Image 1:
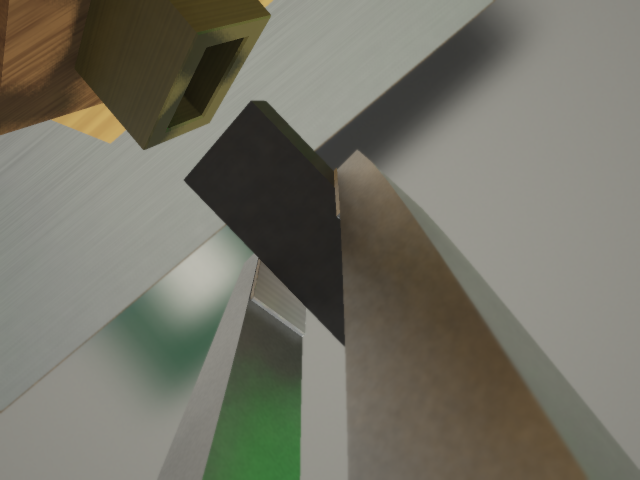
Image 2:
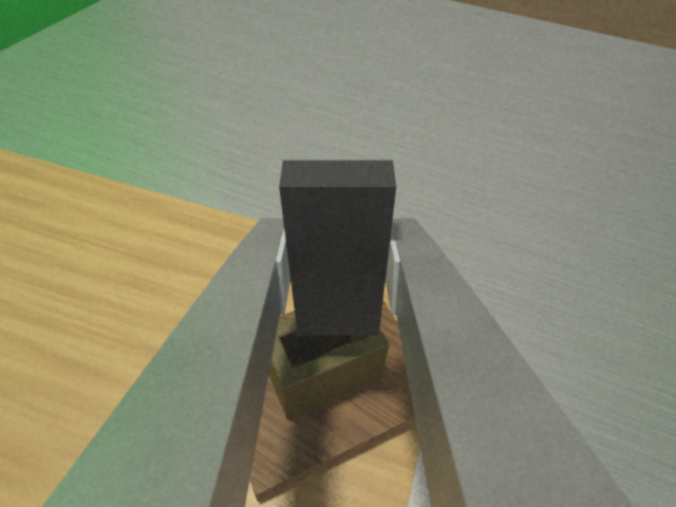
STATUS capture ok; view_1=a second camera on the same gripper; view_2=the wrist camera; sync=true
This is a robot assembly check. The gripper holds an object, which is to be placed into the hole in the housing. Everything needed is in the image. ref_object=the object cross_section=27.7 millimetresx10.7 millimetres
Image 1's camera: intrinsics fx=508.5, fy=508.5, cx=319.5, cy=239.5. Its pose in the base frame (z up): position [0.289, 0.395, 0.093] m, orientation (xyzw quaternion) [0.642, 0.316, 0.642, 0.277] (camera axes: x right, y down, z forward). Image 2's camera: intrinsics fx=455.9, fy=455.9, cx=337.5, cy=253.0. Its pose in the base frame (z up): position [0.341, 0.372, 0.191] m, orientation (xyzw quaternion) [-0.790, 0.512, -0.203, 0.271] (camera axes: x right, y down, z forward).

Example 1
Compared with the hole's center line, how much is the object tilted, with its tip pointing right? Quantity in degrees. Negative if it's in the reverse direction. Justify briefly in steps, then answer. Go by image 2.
Tip at (338, 322)
50 mm back along its center line: (337, 215)
If it were straight, that would be at (346, 223)
The difference has a component of 9.1 px left
At about 3.79 px/mm, that's 9.1 / 3.79 = 2.4 mm
Its tail end leans asin(2.4 / 50) = 3° that way, so its tip points right
Answer: 3

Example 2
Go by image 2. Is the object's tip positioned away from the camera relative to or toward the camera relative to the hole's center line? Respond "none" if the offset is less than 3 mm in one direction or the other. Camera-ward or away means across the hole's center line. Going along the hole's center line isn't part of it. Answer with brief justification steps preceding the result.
Image 2: tip at (338, 322), hole at (324, 336)
Image 1: tip at (224, 140), hole at (205, 86)
Let g be the gap along the axis, d the offset away from image 2's camera, and s the offset to the right in image 2
s ≈ 4.7 mm
In image 2 it looks 5.1 mm out along the axis: 0.49 g + 0.87 d - 0.02 s = 5.1
In image 1 it looks 12.9 mm out along the axis: 0.93 g + 0.36 d + 0.11 s = 12.9
Solving: g = 14.1 mm, d = -2.0 mm
Answer: none

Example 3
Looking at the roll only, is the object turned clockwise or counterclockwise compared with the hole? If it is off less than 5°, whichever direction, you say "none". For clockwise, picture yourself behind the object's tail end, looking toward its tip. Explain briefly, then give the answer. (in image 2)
Across its tip, its midline runs from (298, 322) to (378, 322)
Matched to the hole, that would run from (301, 337) to (373, 307)
So it's rolled about 26° clockwise
Answer: Clockwise

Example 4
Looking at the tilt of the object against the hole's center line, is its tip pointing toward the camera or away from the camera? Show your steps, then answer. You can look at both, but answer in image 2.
Tip at (338, 322)
50 mm back along its center line: (337, 215)
If it were straight, that would be at (346, 223)
The difference has a component of 7.1 px away from the camera
At about 2.74 px/mm, that's 7.1 / 2.74 = 2.6 mm
Its tail end leans asin(2.6 / 50) = 3° that way, so its tip points toward the camera
Answer: Toward
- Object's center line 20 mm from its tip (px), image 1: (278, 196)
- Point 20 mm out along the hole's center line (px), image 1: (254, 145)
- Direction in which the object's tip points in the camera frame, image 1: [-0.69, -0.72, -0.01]
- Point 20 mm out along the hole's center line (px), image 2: (325, 307)
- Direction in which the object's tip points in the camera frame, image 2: [0.00, 0.68, 0.74]
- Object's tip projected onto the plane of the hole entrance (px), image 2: (336, 341)
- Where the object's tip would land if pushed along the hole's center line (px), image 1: (189, 99)
